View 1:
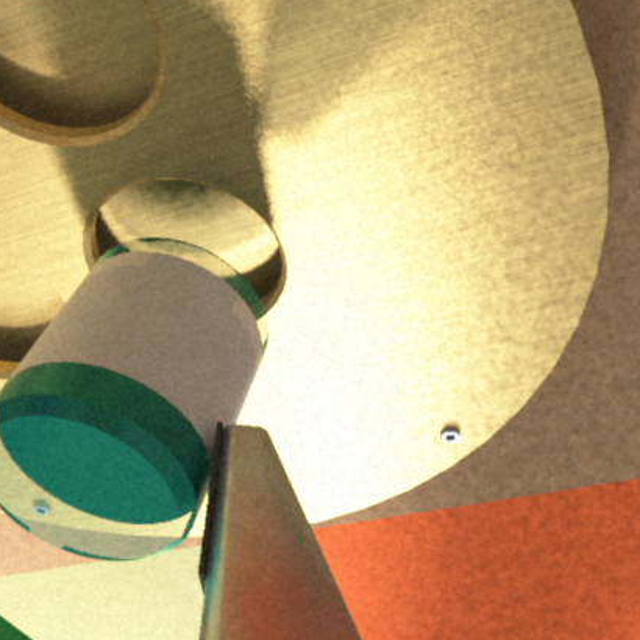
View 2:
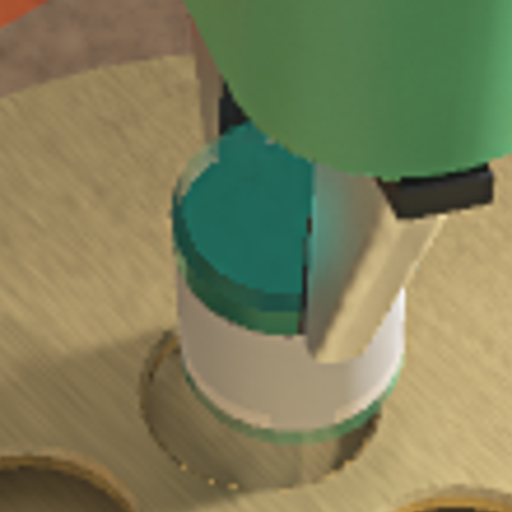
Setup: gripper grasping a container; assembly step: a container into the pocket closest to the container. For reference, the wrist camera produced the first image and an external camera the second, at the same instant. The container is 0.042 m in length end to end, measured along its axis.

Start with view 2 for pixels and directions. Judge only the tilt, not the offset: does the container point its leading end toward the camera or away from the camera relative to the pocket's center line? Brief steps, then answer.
If it were straight, the container would be seen about 39° from end-on
It's seen about 31° from end-on
Its rear end leans 39 - 31 = 8° toward the camera, so its leading end points away from the camera
Answer: Away
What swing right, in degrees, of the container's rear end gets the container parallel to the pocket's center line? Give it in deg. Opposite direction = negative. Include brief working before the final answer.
Leading end at x=291, y=354
30 mm back along its center line: x=288, y=250
If it were straight, that would be at x=297, y=226
The difference has a component of 8.6 px left
At about 6.8 px/mm, that's 8.6 / 6.8 = 1.3 mm
Its rear end leans asin(1.3 / 30) = 2° that way, so its leading end points right
Answer: 2
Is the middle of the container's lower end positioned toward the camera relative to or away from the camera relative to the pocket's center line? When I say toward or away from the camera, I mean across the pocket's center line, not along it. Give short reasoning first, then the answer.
View 2: leading end at x=291, y=354, pocket at x=260, y=393
View 1: leading end at x=181, y=310, pocket at x=185, y=262
Let g be the gap along the axis, d the offset away from view 2's camera, and s the offset to the right in view 2
s ≈ 4.5 mm
In view 2 it looks 6.3 mm out along the axis: 0.63 g + 0.78 d = 6.3
In view 1 it looks 2.0 mm across the axis (right is positive): 1.0 d - 0.03 s = 2.0
Solving: g = 7.4 mm, d = 2.1 mm
Answer: Away
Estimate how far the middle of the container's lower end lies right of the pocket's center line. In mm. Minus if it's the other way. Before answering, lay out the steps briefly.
Leading end at x=291, y=354, pocket at x=260, y=393
Gap along the axis ≈ 7.4 mm
Pushed straight in, it lands at x=289, y=385
Its miss has a component of 29.4 px right
Scale that way ≈ 6.5 px/mm
Offset = 29.4 / 6.5 = 4.5 mm
Answer: 4.5
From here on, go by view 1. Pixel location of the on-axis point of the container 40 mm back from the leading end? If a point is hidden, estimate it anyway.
x=83, y=481
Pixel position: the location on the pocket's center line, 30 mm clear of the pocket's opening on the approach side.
x=144, y=387
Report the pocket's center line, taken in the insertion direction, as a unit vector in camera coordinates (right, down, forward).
[0.07, -0.64, 0.76]
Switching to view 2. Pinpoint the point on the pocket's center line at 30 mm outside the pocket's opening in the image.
x=265, y=267
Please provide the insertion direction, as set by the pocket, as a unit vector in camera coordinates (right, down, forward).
[0.07, 0.74, 0.67]
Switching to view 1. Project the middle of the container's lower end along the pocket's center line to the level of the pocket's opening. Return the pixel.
x=189, y=282
